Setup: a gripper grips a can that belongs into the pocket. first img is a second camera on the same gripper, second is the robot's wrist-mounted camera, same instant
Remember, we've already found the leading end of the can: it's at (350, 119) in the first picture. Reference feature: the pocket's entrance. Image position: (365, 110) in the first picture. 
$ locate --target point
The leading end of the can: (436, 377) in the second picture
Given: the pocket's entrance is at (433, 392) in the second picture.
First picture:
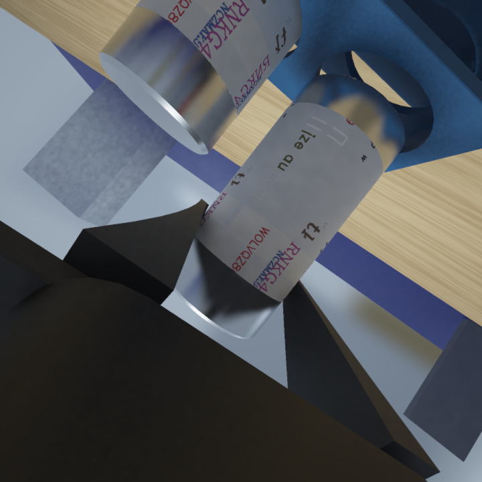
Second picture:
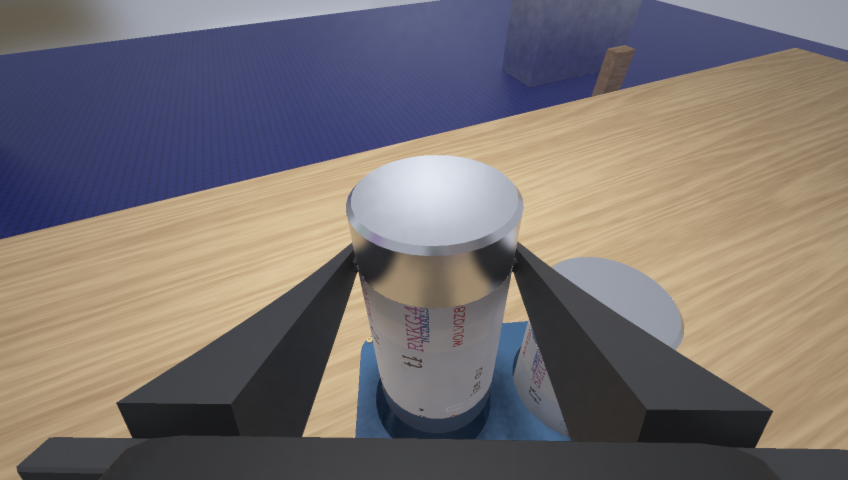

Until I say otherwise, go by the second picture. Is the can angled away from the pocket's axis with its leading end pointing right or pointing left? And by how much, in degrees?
0°

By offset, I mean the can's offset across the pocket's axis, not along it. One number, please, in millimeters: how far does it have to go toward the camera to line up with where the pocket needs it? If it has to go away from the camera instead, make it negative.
+5.2 mm

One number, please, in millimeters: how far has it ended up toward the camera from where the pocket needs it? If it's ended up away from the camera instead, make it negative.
-5.2 mm
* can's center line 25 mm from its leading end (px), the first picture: (321, 156)
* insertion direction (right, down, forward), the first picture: [0.62, -0.78, -0.01]
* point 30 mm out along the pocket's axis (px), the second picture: (432, 363)
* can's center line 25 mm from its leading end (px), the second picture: (435, 353)
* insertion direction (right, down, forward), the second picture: [0.02, 0.77, 0.64]
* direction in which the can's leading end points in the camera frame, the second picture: [0.03, 0.77, 0.64]
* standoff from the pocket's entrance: 0.0063 m
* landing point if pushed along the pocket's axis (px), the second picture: (436, 383)
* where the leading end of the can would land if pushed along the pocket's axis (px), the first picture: (357, 110)

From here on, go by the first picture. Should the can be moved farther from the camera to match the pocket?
No

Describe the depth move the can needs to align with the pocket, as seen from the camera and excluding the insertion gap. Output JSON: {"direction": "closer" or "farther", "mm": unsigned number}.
{"direction": "closer", "mm": 4.4}
